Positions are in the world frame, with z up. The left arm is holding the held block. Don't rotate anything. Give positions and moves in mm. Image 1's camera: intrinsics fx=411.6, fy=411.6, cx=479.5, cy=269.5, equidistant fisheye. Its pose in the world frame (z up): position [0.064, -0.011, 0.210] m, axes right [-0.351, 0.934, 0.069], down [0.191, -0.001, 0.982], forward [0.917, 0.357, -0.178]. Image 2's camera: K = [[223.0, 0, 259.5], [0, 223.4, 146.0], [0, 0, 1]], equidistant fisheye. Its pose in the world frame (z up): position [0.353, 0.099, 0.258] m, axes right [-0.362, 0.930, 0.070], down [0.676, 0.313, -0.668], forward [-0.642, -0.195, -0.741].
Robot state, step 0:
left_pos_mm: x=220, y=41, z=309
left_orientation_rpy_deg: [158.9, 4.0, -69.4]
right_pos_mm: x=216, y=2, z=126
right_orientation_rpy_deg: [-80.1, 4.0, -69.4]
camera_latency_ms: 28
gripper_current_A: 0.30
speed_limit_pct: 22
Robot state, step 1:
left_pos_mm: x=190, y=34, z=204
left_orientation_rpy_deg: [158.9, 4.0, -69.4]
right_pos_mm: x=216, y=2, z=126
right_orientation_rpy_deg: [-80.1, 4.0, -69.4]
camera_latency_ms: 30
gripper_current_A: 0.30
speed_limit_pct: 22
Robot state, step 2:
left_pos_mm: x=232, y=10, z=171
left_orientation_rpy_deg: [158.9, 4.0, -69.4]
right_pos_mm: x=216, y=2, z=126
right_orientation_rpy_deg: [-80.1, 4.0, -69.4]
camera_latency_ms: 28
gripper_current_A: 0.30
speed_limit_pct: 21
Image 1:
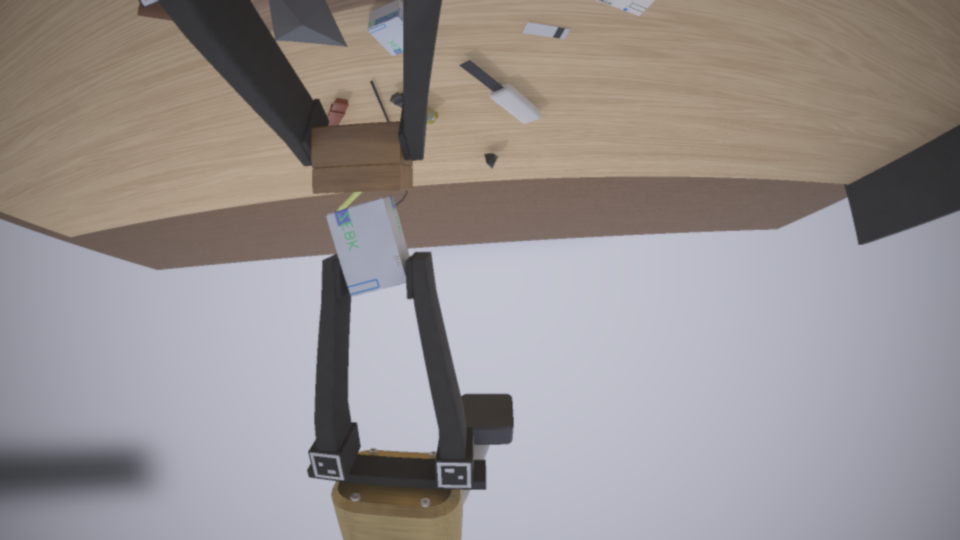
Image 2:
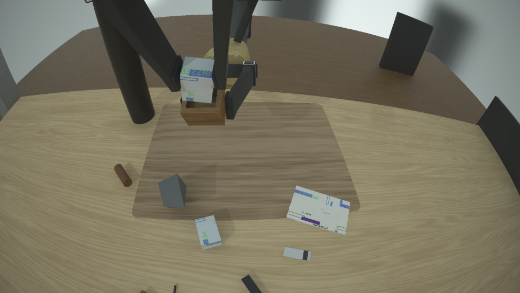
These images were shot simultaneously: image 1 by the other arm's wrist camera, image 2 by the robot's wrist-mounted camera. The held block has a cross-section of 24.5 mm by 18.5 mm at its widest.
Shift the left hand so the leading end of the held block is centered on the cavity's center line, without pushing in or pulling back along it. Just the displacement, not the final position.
x=1, y=2, z=0
